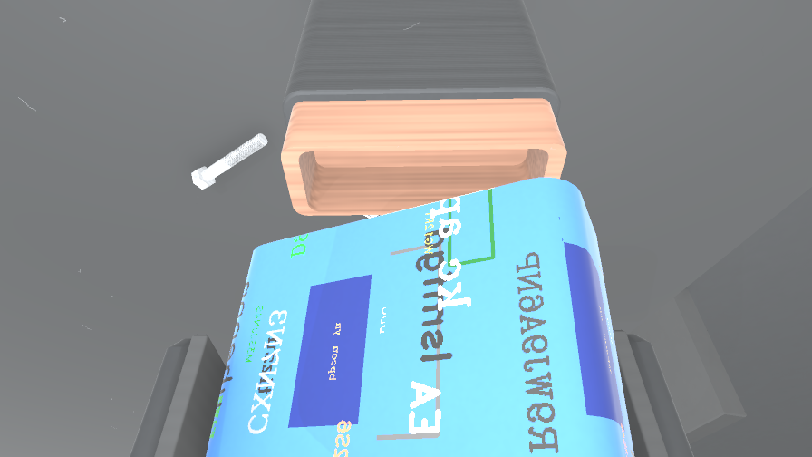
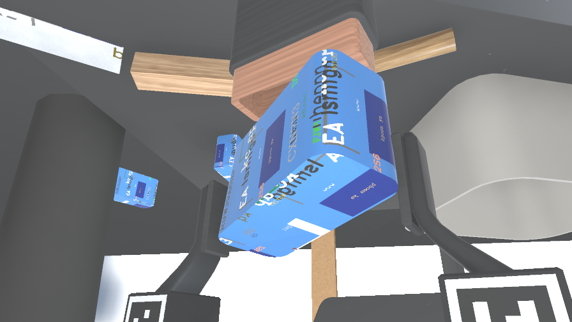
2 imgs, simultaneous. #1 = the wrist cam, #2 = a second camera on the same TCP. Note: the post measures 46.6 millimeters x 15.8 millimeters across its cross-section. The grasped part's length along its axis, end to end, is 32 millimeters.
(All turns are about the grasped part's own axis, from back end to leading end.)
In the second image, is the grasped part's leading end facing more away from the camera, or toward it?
Away
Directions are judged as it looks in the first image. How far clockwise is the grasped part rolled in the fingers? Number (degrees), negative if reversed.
-27
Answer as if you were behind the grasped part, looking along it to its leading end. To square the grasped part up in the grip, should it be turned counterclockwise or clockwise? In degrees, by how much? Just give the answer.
27° clockwise
